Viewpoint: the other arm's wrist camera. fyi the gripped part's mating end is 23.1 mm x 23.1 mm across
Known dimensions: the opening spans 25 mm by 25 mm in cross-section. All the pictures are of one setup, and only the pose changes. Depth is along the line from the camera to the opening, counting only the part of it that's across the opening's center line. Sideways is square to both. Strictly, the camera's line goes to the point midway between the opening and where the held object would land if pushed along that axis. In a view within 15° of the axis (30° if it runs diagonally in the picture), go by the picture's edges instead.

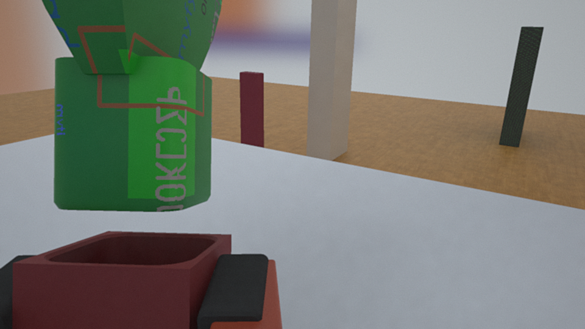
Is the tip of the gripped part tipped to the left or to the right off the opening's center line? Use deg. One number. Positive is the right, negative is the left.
0
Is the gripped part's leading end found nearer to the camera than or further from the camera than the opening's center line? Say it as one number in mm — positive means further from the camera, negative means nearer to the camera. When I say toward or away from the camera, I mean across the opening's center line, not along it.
0
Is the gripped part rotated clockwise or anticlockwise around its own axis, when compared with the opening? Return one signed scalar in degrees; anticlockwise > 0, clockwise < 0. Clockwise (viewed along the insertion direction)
0
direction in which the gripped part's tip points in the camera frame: [-0.01, 1.00, 0.00]

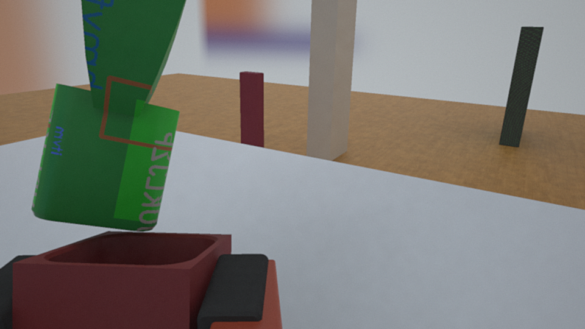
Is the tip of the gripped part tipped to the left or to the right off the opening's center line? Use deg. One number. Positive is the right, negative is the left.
-10
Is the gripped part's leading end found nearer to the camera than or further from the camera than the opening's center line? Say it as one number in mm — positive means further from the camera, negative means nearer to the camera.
+14
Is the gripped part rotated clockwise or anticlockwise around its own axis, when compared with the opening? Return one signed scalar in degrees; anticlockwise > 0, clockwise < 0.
+24
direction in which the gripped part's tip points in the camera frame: [-0.21, 0.98, 0.02]

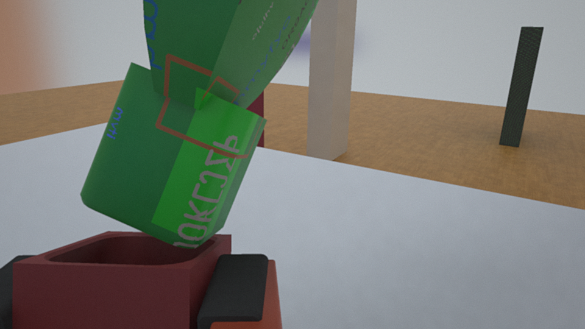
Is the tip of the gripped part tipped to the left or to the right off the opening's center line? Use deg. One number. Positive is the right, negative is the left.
-19
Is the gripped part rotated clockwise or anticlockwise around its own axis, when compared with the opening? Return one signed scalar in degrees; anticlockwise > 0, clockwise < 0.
0
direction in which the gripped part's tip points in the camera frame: [-0.38, 0.92, 0.05]

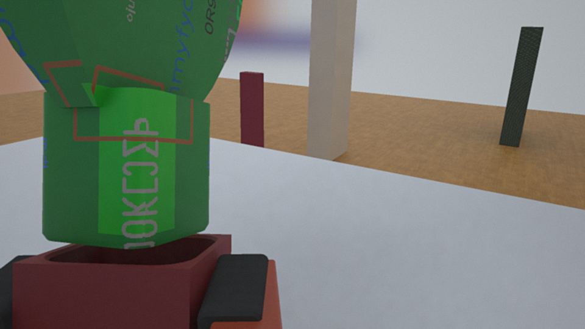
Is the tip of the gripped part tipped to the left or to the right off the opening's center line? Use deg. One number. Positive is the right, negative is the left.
0
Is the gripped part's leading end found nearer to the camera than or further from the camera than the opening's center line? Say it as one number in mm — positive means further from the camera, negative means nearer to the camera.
-1
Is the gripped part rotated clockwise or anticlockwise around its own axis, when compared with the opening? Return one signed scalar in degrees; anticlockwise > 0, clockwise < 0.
-14
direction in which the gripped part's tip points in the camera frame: [-0.01, 1.00, 0.00]

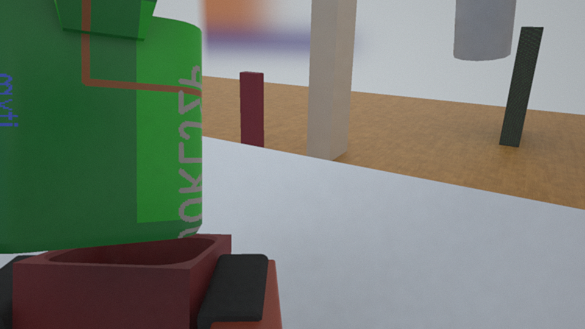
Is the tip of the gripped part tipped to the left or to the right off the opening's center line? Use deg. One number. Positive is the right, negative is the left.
+1
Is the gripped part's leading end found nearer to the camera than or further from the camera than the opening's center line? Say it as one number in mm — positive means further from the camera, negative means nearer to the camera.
-25
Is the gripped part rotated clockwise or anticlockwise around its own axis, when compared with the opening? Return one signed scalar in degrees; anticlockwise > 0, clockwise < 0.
+33
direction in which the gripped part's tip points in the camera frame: [0.00, 1.00, 0.00]

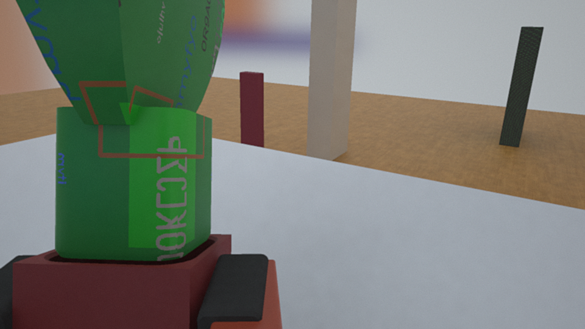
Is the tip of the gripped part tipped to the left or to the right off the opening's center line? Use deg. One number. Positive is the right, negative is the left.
0
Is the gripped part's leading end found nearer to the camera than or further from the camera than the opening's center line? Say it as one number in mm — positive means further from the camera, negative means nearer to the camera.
0
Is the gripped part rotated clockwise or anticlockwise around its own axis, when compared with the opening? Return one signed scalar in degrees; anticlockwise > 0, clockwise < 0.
0
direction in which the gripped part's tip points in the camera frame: [-0.01, 1.00, 0.00]

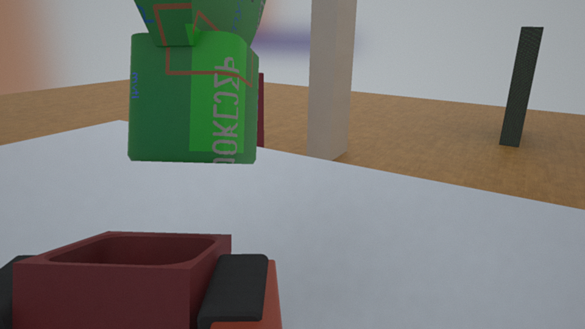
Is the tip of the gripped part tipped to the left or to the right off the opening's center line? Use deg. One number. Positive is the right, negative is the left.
-1
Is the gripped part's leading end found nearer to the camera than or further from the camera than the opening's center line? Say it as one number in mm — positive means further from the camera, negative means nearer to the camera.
+9
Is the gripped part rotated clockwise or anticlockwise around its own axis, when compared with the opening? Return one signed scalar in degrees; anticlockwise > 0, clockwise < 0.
-5
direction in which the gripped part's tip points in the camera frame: [-0.03, 1.00, -0.01]

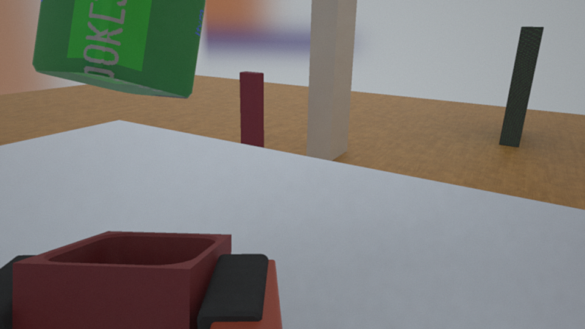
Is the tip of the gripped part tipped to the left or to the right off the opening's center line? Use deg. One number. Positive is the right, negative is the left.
-7
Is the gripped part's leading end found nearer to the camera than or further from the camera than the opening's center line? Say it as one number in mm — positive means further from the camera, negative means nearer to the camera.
+3
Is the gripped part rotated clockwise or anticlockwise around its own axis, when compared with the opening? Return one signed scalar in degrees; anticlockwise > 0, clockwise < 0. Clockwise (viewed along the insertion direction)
-28
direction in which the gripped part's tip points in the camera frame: [-0.15, 0.99, 0.02]
